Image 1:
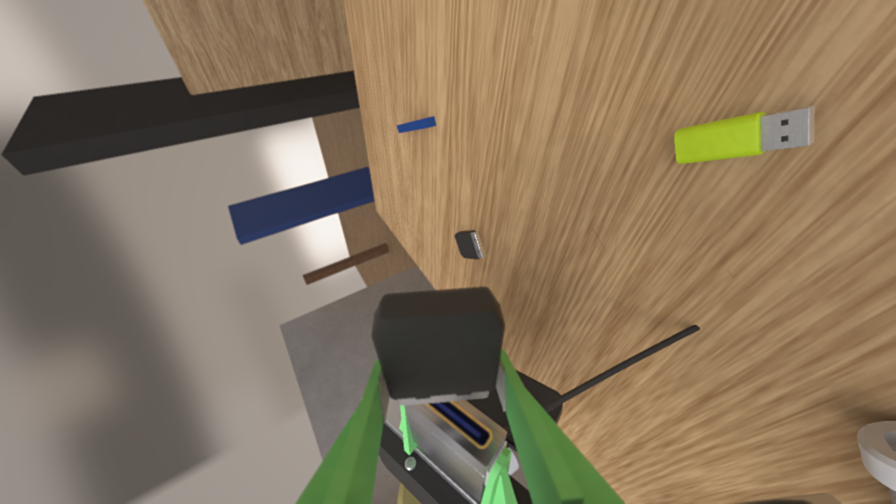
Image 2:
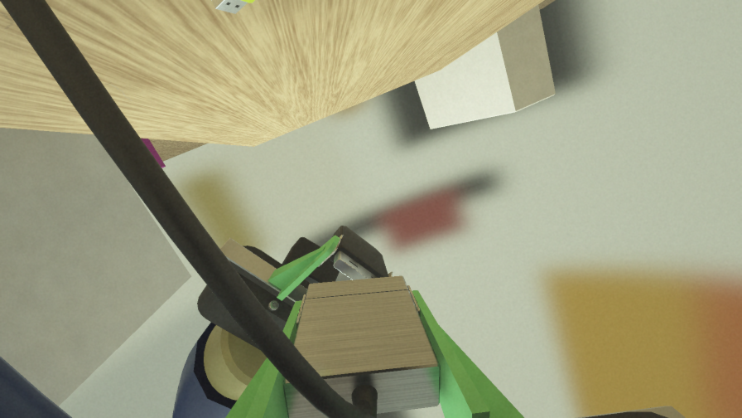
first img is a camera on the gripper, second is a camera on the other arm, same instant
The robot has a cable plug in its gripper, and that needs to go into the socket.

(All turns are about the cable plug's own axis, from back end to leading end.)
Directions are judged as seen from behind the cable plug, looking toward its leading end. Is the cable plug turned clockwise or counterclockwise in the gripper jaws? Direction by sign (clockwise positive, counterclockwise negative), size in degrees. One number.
0
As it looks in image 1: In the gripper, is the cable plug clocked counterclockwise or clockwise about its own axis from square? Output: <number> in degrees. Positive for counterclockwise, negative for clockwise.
0
